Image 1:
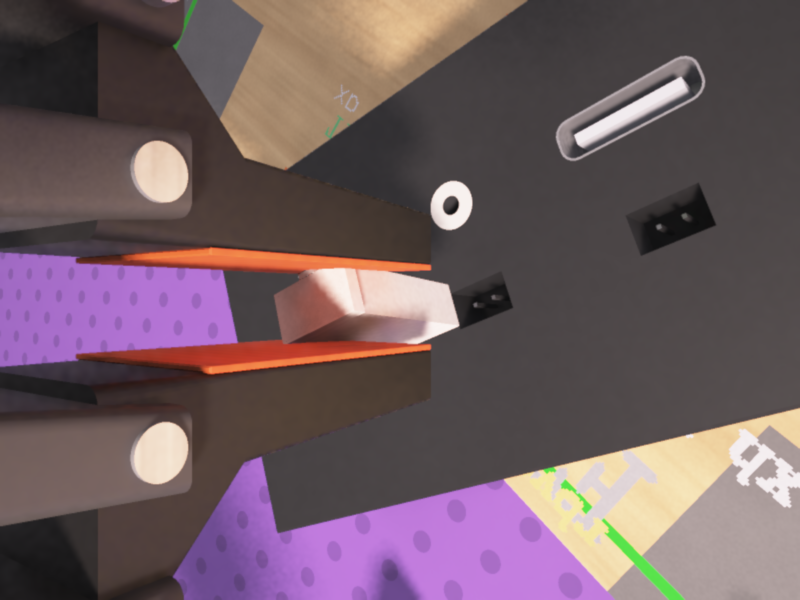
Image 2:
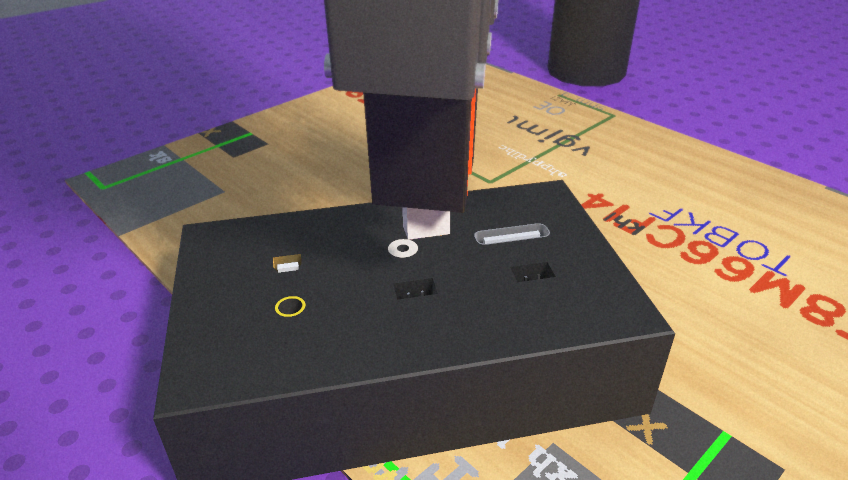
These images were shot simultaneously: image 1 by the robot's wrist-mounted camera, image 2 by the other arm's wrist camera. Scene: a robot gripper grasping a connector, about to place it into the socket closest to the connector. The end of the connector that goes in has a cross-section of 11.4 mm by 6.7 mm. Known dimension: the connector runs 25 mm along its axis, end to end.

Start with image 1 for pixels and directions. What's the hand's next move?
Swing the connector's back end 3.3° down in the image, pivoting on its leading end. Move the connector 3.6 mm up in the image and 4.2 mm away from the camera. Then push it straight in.
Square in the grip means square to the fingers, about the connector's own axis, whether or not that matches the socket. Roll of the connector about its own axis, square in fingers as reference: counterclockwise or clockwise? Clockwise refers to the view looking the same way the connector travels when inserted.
Counterclockwise
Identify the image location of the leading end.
[425, 318]
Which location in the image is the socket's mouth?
[480, 300]
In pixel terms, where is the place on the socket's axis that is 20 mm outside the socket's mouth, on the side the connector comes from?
[420, 295]
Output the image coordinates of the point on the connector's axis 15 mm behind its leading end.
[363, 309]
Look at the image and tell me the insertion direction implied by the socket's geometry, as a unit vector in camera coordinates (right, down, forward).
[0.60, 0.04, 0.80]
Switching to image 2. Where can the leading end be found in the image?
[426, 231]
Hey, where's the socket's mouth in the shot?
[415, 288]
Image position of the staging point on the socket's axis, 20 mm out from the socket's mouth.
[414, 234]
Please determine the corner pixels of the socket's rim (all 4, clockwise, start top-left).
[393, 283], [432, 278], [437, 293], [397, 299]
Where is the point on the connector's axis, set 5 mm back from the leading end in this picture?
[426, 215]
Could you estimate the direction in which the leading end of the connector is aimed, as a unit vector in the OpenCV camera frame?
[0.02, 0.84, 0.54]
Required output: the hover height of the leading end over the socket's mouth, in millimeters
24.1 mm
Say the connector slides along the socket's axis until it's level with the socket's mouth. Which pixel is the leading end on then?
[426, 298]
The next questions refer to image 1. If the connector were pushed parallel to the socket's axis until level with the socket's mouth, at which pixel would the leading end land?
[498, 321]
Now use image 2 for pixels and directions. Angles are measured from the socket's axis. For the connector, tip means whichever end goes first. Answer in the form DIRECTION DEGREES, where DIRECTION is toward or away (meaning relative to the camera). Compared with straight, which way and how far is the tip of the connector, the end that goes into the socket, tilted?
toward 3.5
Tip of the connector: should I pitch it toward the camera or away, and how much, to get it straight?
Away, 3.5°
